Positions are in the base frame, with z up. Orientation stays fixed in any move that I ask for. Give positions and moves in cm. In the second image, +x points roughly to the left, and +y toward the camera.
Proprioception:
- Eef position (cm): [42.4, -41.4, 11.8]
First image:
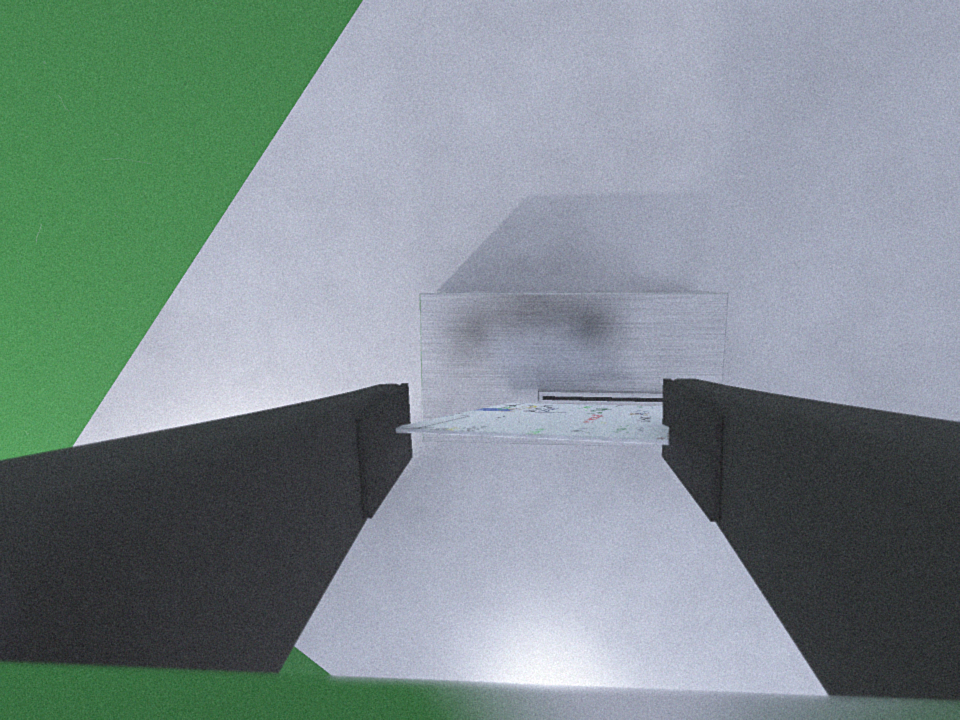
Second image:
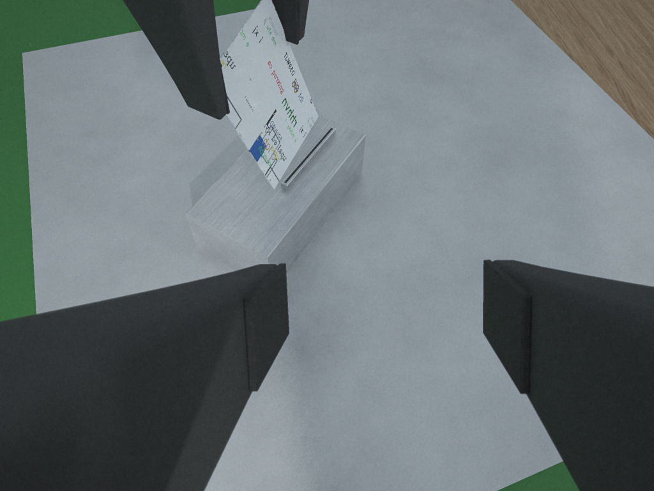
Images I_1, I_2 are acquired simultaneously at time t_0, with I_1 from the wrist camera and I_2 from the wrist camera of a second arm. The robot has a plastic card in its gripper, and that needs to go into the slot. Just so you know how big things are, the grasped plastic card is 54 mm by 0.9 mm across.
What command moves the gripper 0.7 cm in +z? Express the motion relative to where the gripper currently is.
[0.0, 0.0, 0.7]
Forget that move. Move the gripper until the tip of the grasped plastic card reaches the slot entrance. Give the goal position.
[41.5, -42.4, 10.5]
